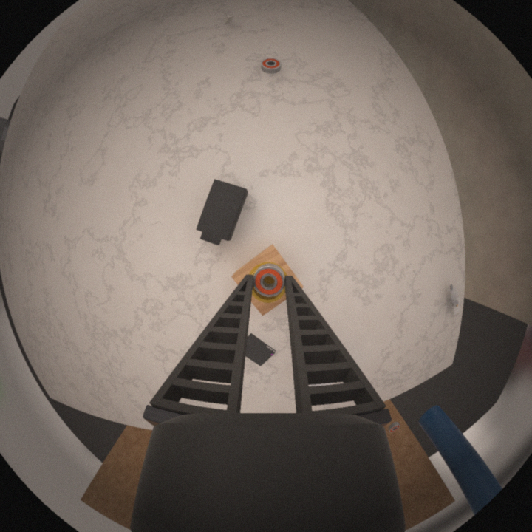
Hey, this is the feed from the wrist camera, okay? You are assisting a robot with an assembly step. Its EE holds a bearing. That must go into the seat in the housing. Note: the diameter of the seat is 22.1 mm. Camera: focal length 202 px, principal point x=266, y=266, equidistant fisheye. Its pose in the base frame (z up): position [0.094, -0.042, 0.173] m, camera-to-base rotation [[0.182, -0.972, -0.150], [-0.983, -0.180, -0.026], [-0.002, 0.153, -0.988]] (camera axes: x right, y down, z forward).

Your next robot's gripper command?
Swing the bearing's back end 6° to the right and 6° toward the top of the picture, pivoting on its leading end. Move the bearing 1.2 mm to the left and 5.6 mm toward the bottom of the picture. Then guide it straight in.
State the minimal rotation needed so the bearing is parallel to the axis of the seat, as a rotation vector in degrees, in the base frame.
[5, 6, 0]
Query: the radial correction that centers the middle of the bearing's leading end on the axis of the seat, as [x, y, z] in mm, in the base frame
[-5.7, 0.2, 0.0]
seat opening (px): x=267, y=285
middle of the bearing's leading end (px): x=269, y=278
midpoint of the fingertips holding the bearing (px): x=269, y=279
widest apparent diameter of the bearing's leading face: 31 px
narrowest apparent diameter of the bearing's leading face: 29 px
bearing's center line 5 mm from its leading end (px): x=269, y=280
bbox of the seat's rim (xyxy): [252, 270, 283, 299]
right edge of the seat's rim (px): x=283, y=285
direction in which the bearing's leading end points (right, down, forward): [0.10, -0.25, 0.96]
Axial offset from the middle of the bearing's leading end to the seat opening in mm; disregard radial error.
Hard to tell when looking along the axis: about 0 to 14 mm. A look from the side would help.
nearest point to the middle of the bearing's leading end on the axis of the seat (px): x=267, y=286
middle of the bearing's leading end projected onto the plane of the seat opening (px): x=269, y=277
